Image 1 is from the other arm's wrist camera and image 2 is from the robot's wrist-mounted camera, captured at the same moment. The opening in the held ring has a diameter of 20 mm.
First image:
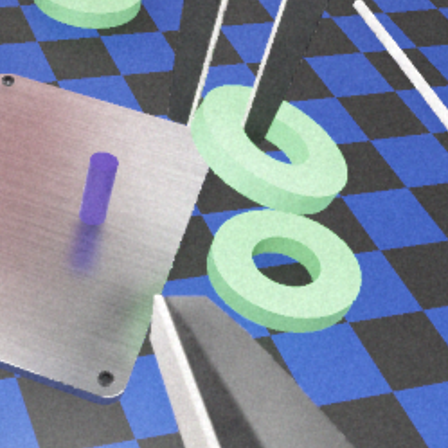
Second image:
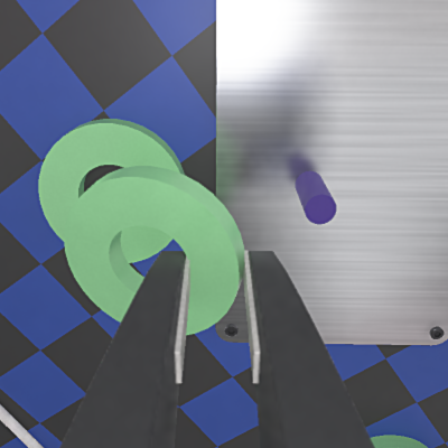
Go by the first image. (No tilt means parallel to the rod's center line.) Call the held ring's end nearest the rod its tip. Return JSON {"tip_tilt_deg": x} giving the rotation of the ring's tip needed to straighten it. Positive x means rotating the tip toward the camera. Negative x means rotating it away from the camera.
{"tip_tilt_deg": -6}
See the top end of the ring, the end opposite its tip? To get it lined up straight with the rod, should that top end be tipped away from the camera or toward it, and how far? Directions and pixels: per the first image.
Toward the camera, 6 degrees.
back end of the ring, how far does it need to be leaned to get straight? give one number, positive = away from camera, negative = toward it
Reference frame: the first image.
-6°
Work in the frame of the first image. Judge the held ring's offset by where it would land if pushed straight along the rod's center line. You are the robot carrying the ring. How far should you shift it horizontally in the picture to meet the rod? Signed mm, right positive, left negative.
-41 mm
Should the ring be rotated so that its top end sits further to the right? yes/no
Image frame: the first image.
no
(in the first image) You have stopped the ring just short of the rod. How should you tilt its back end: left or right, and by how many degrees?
Left, 14°
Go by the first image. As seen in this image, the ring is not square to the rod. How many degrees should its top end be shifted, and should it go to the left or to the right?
14 degrees, to the left
